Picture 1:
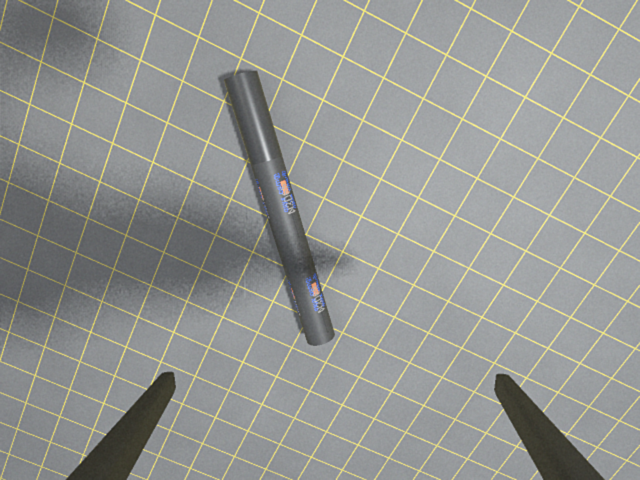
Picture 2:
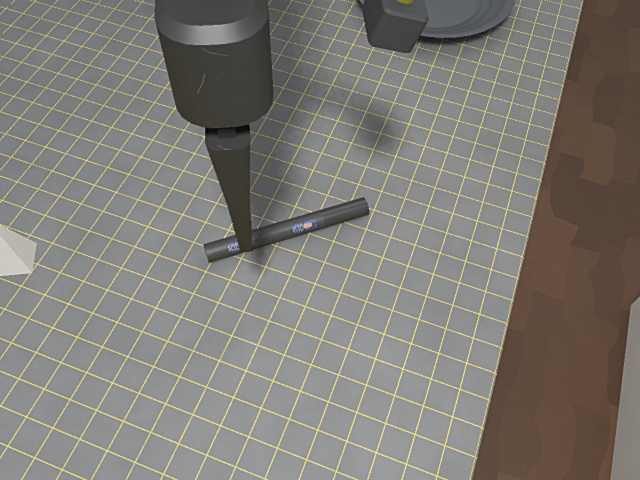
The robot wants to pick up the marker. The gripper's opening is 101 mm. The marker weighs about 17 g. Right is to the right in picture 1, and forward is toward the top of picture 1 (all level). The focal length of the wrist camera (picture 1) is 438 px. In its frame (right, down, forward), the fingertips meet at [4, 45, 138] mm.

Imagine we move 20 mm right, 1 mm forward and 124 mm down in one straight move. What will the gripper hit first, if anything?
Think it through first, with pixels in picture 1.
Path of the gripper's tip: [333, 381] to [366, 253]
Height above the table: 103 mm to -21 mm
After 105 mm, a finger hits the table at [462, 260].
Answer: The table

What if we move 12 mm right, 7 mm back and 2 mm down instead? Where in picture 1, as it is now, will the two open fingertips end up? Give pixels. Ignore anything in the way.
[215, 395] and [526, 397]

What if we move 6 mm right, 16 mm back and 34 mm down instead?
[223, 363] and [475, 365]
